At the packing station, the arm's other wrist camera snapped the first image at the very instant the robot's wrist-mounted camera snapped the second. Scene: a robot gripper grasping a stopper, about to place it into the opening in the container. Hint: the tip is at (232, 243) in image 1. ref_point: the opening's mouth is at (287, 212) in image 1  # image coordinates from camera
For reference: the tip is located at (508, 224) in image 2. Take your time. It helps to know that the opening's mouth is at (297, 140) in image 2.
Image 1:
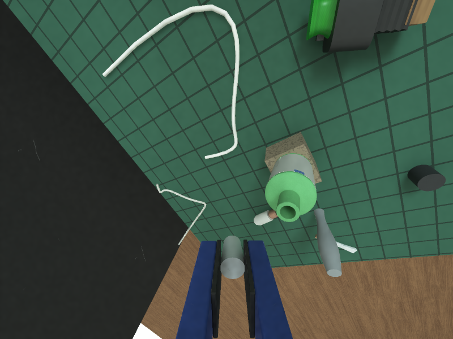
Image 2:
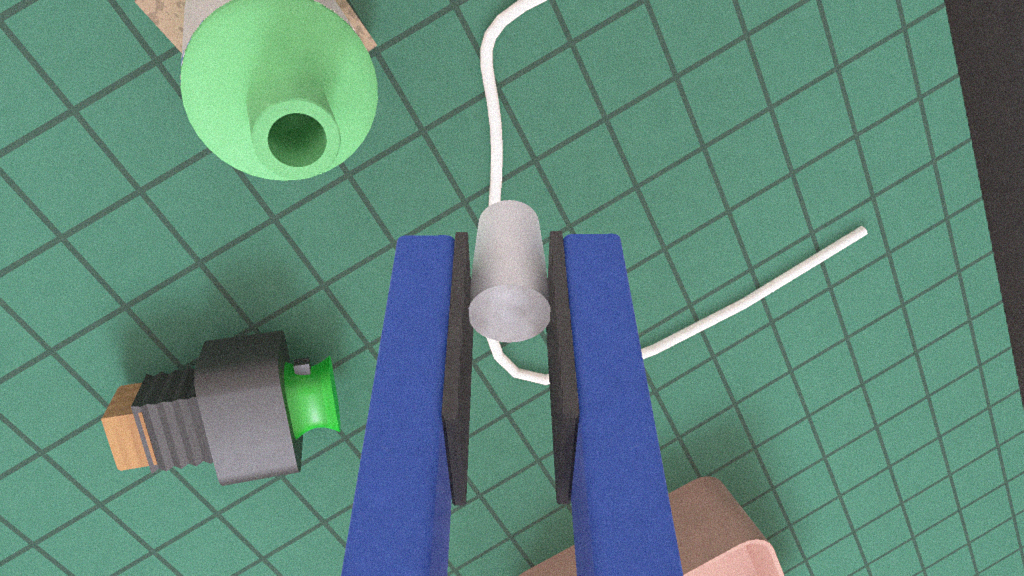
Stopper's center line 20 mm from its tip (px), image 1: (232, 265)
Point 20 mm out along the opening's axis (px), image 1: (286, 227)
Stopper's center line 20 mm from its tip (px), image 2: (509, 304)
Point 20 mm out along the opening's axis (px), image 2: (308, 179)
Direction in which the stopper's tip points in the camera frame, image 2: [-0.01, -0.69, 0.72]
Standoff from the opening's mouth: 48 mm
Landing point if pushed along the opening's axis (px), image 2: (437, 125)
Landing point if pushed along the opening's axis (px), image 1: (250, 204)
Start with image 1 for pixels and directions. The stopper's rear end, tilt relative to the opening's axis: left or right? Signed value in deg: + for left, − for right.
-17
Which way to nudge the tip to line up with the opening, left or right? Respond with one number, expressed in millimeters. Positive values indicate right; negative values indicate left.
31
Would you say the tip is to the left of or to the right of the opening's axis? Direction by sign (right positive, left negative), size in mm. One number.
-31
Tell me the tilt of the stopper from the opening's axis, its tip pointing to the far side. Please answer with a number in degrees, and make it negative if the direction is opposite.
13
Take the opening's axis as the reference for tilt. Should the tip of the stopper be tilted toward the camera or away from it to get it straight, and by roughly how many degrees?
Toward the camera, 13°
